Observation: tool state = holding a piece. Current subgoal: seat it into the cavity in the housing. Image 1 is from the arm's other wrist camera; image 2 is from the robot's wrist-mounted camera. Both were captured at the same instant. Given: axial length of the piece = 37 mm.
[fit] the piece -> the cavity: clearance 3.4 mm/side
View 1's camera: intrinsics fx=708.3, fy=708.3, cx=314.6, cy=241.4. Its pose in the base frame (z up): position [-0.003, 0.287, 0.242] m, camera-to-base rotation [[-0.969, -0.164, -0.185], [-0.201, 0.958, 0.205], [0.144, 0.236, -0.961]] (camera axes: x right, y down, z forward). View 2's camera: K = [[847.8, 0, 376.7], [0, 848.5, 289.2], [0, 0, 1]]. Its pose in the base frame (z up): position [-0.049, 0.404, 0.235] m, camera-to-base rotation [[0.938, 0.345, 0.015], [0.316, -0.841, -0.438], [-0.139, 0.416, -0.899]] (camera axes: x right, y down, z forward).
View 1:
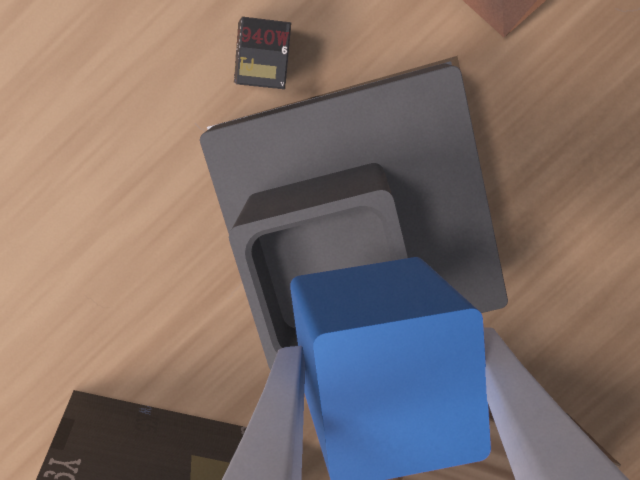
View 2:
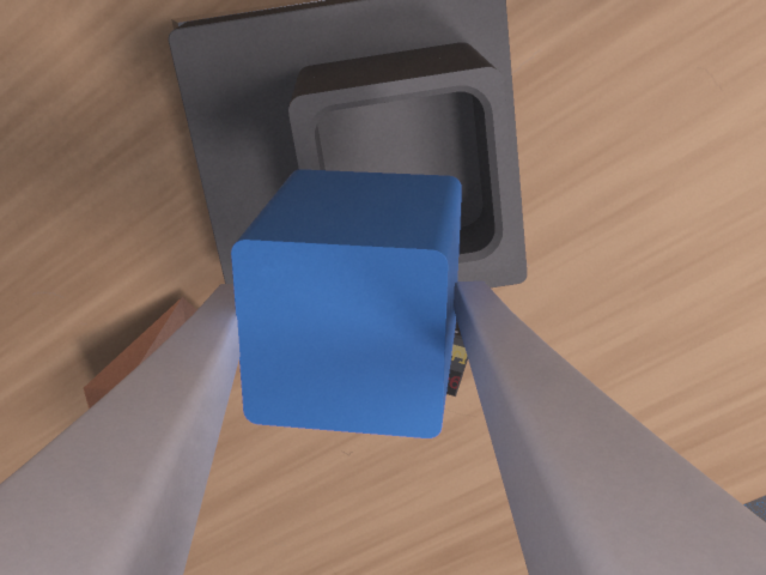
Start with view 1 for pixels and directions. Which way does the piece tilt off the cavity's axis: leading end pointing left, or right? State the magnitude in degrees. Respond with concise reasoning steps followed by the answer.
Leading end at [364, 330]
30 mm back along its center line: [396, 385]
If it were straight, that would be at [369, 391]
The difference has a component of 27.6 px right
At about 5.08 px/mm, that's 27.6 / 5.08 = 5.4 mm
Its back end leans asin(5.4 / 30) = 10° that way, so its leading end points left
Answer: left, 10 degrees
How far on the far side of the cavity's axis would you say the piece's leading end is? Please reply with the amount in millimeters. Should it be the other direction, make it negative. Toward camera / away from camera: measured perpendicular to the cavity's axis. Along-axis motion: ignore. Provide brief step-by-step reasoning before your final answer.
View 1: leading end at [364, 330], cavity at [328, 286]
View 2: leading end at [374, 253], cavity at [407, 185]
Let g be the gap along the axis, d the offset away from view 1's camera, and s the offset to the right in view 1
s ≈ 9.0 mm
In view 1 it looks 10.1 mm out along the axis: 0.34 g + 0.94 d - 0.06 s = 10.1
In view 2 it looks 10.8 mm out along the axis: 0.29 g - 0.9 d - 0.32 s = 10.8
Solving: g = 38.8 mm, d = -2.7 mm
Answer: -2.7
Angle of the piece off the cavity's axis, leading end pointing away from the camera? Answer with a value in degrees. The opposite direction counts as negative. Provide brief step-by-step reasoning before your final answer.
Leading end at [364, 330]
30 mm back along its center line: [396, 385]
If it were straight, that would be at [369, 391]
The difference has a component of 4.9 px closer to the camera
At about 4.56 px/mm, that's 4.9 / 4.56 = 1.1 mm
Its back end leans asin(1.1 / 30) = 2° that way, so its leading end points farther from the camera
Answer: +2
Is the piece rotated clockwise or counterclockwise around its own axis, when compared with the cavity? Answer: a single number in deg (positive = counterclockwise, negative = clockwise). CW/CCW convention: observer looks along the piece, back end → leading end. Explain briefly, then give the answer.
Across its leading end, its midline runs from [297, 341] to [429, 319]
Matched to the cavity, that would run from [299, 350] to [427, 310]
So it's rolled about 8° clockwise
Answer: -8
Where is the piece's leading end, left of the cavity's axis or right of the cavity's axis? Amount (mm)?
right, 9.0 mm
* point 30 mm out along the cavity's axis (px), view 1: [327, 327]
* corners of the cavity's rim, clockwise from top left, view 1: [245, 240], [378, 207], [409, 331], [282, 360]
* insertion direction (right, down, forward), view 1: [0.03, -0.28, 0.96]
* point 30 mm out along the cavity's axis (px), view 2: [418, 228]
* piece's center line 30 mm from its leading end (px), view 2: [346, 323]
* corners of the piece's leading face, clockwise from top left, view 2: [288, 168], [462, 176], [455, 334], [295, 323]
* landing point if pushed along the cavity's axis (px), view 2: [368, 194]
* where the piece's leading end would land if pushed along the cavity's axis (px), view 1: [359, 276]
